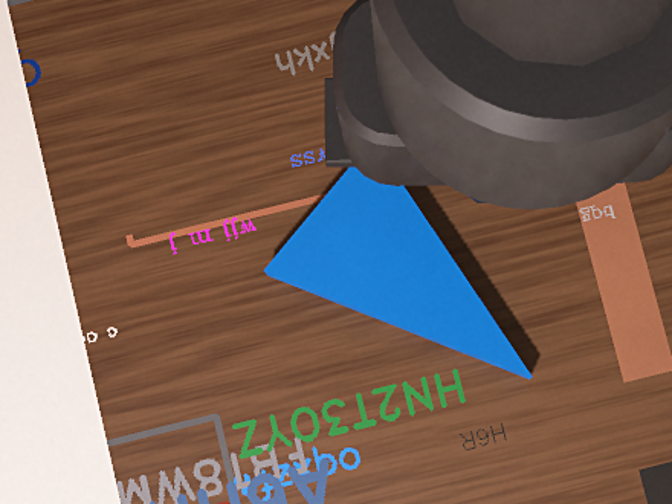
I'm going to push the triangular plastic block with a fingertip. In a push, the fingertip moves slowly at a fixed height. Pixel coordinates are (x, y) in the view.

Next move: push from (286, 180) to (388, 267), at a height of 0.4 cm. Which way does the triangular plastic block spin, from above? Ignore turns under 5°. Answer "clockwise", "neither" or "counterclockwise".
neither
